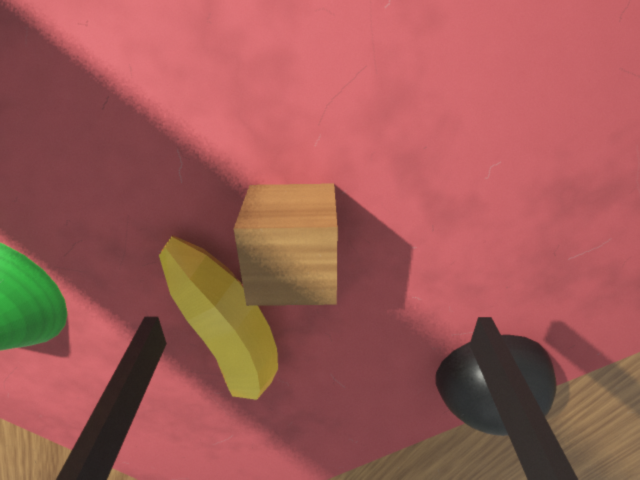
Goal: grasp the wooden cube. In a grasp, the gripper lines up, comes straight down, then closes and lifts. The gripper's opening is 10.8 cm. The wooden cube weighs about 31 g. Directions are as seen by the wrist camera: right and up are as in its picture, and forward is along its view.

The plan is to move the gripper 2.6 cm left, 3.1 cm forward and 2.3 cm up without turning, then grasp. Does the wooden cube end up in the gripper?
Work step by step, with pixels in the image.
Open fingertips: (133, 256) and (383, 257)
Their height above the table: 2.1 cm
Way in: clear.
The fingers overlap it by 1.6 cm from their tips.
Width at the pads: 3.7 cm
Once gripped, the pads press on it head-on.
Weight: about 31 g
Center of mass: (291, 242), 0.6 cm horizontally from the middle of where it's gripped
The pads can hold that.
Answer: Yes

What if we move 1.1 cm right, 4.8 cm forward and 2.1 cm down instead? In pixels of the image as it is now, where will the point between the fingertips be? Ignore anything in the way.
(341, 349)

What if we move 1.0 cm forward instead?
(318, 321)

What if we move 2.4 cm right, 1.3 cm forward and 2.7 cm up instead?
(379, 249)

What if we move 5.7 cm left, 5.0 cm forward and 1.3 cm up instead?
(200, 278)
